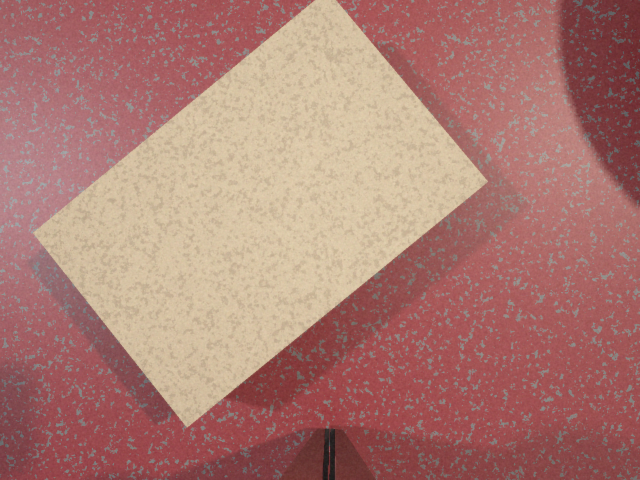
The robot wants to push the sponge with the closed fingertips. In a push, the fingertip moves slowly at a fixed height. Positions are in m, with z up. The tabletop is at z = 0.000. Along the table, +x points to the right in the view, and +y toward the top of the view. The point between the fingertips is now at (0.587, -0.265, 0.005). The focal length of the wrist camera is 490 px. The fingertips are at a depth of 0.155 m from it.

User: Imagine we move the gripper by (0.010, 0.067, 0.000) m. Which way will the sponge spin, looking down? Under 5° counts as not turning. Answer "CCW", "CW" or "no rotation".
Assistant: CCW

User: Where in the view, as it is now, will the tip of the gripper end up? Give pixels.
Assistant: (360, 223)

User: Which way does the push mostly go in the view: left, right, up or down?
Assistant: up

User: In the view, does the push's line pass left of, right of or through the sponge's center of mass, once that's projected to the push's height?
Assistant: Right of it
